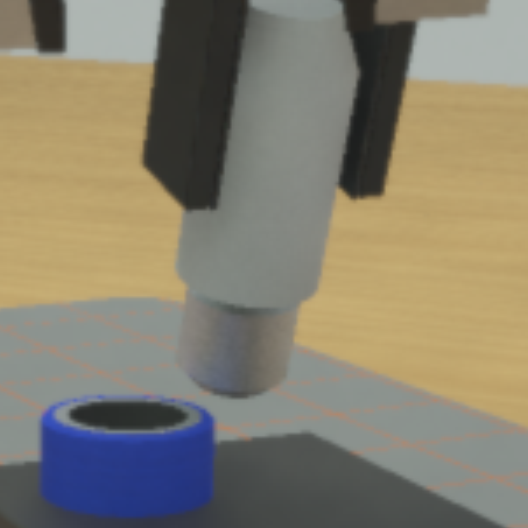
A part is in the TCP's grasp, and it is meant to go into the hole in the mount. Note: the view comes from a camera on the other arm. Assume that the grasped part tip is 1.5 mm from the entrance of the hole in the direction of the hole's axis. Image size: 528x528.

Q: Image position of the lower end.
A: (229, 379)
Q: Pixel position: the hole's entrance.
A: (127, 415)
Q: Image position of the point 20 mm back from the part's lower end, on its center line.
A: (254, 227)
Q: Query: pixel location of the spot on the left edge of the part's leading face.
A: (190, 374)
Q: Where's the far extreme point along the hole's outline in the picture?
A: (129, 400)
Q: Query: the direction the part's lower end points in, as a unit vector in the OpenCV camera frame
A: [-0.10, 0.82, 0.56]
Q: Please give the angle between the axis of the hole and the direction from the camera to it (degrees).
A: 75 degrees
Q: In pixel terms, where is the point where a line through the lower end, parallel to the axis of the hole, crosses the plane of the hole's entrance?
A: (229, 390)
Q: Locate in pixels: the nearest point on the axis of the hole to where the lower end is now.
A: (128, 403)
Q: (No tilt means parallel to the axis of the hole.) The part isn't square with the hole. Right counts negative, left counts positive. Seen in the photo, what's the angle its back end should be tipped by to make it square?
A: 6°
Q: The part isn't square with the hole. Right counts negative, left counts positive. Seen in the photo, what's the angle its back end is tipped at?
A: -6°
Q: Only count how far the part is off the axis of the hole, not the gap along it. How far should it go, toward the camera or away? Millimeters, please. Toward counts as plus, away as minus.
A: +13 mm
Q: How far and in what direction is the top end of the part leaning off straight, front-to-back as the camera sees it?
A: 15° toward the camera
